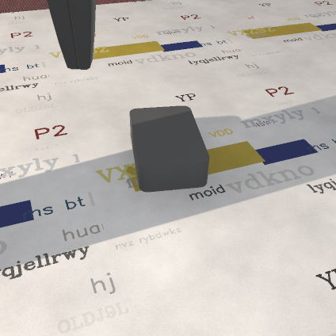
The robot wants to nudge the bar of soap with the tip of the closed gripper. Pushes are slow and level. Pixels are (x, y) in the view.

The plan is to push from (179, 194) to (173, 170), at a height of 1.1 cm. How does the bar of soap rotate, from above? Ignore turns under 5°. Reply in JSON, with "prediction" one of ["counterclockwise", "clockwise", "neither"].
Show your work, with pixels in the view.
In the view, it goes mostly up.
The center of mass is at (166, 145).
The push's line passes through the center of mass.
Pushing up, through the center of mass, slides it with almost no turn.
Answer: {"prediction": "neither"}
